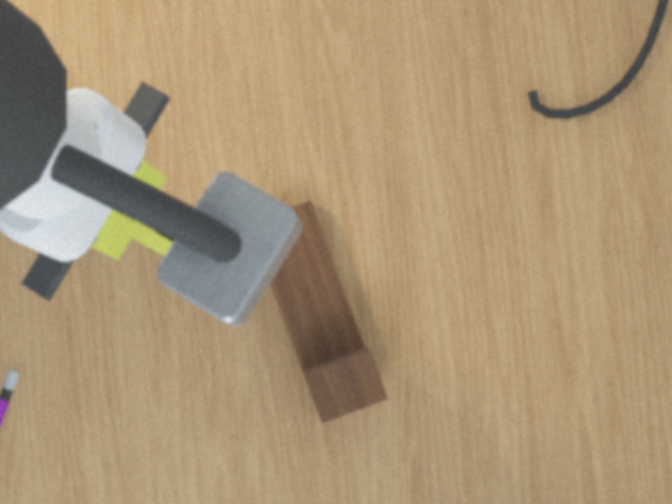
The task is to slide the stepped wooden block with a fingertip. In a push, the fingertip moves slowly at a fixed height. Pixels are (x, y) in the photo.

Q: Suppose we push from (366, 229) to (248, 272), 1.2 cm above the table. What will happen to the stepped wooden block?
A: It slides, and turns counterclockwise by about 40° (seen from above).
